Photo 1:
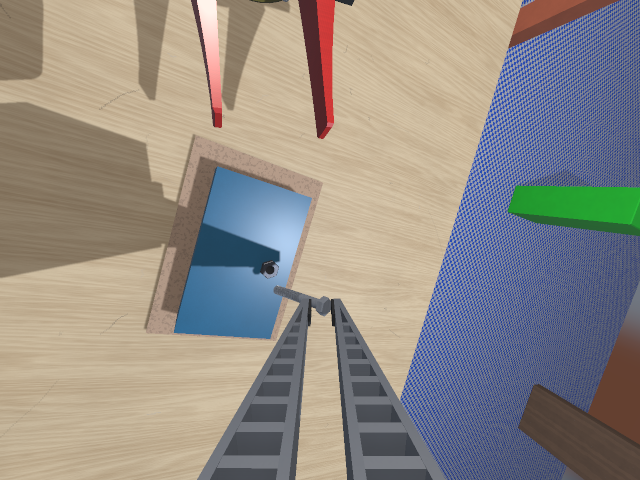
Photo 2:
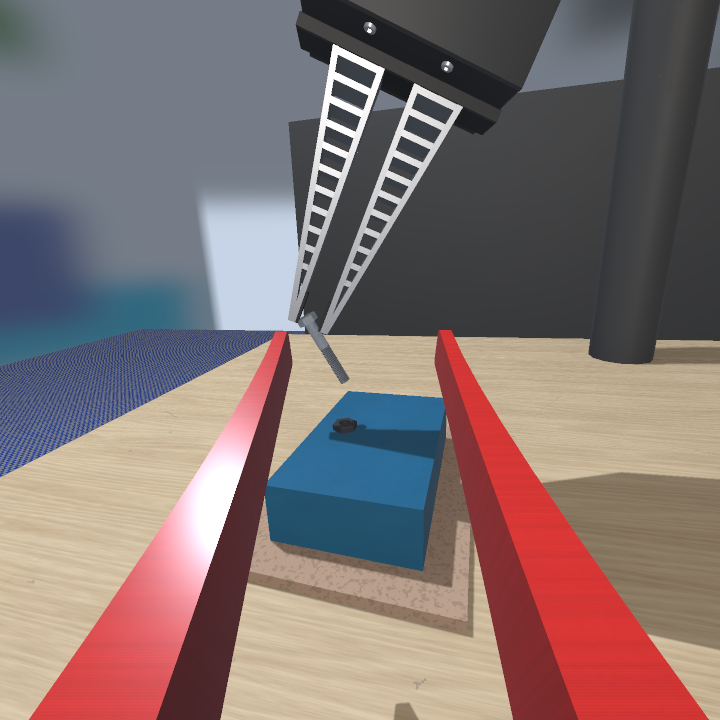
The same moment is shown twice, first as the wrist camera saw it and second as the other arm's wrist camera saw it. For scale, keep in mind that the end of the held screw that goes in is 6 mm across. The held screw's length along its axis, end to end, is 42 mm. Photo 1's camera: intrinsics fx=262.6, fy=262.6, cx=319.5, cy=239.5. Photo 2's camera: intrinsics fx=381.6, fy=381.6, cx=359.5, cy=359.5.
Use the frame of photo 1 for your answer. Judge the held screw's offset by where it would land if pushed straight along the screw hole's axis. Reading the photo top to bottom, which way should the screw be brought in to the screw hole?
Toward the top
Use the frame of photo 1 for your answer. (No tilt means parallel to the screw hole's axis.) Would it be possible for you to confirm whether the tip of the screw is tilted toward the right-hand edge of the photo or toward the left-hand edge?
It is tilted toward the left-hand edge.
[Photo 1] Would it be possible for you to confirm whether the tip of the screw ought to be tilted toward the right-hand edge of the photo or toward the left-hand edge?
It ought to be tilted toward the right-hand edge.
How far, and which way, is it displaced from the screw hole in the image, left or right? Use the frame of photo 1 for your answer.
1.3 mm left
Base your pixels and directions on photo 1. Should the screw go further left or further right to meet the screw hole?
right
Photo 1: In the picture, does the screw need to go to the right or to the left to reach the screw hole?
It needs to go to the right.
